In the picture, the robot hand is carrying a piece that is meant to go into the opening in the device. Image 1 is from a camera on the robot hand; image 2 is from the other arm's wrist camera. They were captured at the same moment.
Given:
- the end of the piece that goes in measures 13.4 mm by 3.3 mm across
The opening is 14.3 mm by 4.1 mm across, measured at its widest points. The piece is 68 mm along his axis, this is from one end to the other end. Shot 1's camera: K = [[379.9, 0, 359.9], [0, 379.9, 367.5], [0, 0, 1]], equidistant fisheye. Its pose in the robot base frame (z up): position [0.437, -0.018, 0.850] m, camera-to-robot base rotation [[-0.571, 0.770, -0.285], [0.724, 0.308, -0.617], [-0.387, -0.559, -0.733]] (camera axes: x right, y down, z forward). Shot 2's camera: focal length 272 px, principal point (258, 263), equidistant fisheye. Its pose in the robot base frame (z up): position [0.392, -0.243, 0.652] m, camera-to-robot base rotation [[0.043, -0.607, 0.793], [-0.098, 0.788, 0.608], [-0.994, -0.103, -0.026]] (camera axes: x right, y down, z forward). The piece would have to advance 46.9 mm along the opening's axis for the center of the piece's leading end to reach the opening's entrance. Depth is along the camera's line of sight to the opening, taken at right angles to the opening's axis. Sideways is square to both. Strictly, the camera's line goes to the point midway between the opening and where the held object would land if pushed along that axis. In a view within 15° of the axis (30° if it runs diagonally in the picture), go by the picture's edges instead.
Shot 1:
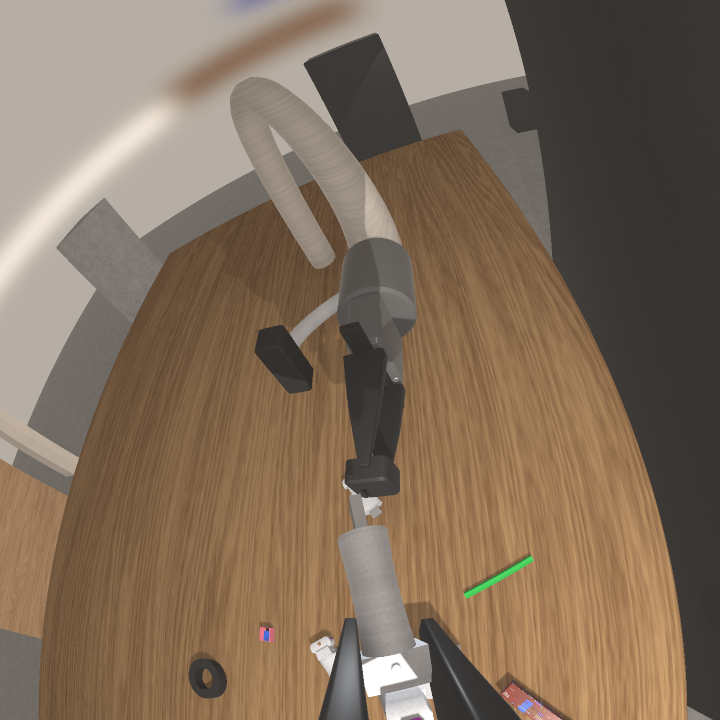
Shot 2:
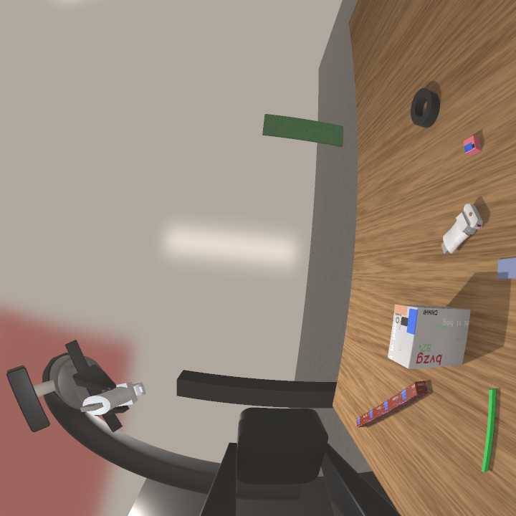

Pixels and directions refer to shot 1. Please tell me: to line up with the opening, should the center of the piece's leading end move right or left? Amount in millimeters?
right, 4.7 mm
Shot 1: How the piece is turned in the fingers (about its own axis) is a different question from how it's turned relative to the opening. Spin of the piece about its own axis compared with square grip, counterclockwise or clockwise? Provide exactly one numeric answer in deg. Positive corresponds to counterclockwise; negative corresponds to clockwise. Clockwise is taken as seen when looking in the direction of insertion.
4
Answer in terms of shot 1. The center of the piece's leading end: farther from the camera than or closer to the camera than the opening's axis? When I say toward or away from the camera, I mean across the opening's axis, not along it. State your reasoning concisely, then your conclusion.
Shot 1: leading end at (354, 500), opening at (366, 492)
Shot 2: leading end at (86, 409), opening at (288, 423)
Let g be the gap along the axis, d the offset away from shot 1's camera, and s the offset to the right in shot 1
s ≈ -4.7 mm
In shot 1 it looks 2.4 mm out along the axis: 0.95 g + 0.33 d = 2.4
In shot 2 it looks -128.2 mm across the axis (right is positive): 1.0 d + 0.05 s = -128.2
Solving: g = 47.0 mm, d = -128.0 mm
Final answer: closer
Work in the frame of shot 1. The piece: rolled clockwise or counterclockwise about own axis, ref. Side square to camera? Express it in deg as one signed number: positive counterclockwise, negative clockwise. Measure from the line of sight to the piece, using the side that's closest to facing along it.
-4
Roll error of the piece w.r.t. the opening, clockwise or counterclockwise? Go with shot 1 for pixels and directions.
clockwise
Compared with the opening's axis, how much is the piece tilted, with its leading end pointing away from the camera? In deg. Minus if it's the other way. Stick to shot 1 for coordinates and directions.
-2
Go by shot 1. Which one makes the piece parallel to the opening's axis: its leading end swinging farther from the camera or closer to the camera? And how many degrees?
farther, 2°
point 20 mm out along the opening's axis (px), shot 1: (365, 522)
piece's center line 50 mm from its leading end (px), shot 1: (393, 667)
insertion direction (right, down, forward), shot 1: [0.04, -0.79, 0.61]
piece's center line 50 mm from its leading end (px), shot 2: (123, 393)
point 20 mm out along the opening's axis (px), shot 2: (282, 400)
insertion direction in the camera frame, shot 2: [0.05, 0.02, -1.00]
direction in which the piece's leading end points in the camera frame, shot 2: [-0.06, -0.20, -0.98]
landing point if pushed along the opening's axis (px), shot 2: (49, 446)
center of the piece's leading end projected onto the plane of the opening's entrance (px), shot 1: (360, 372)
